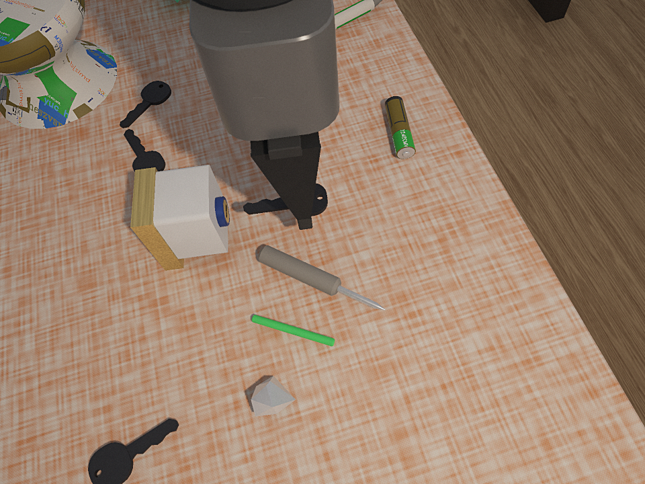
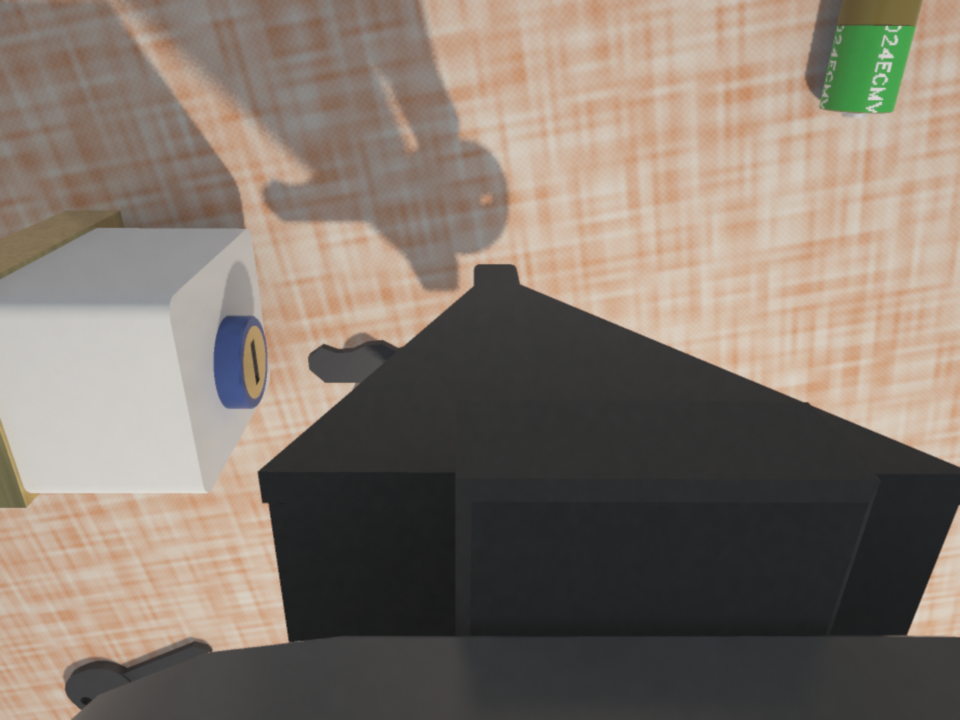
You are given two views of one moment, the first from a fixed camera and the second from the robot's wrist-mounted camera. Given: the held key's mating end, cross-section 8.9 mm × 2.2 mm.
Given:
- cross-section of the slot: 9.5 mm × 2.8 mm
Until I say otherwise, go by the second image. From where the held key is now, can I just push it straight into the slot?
Yes. It's lined up and straight, so guide it straight in.
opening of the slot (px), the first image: (226, 211)
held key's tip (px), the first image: (243, 208)
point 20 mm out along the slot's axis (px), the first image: (257, 206)
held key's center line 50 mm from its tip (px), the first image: (321, 197)
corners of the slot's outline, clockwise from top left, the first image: (225, 203), (226, 206), (227, 218), (225, 216)
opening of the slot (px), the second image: (254, 362)
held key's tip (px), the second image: (309, 361)
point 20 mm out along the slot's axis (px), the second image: (352, 362)
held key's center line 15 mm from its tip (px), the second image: (382, 361)
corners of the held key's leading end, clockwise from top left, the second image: (309, 353), (311, 364), (309, 369), (307, 357)
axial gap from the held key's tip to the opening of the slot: 11.1 mm
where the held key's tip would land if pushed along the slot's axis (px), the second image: (254, 361)
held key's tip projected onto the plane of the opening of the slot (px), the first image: (226, 210)

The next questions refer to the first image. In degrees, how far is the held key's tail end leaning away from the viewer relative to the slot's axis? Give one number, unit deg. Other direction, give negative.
0.2
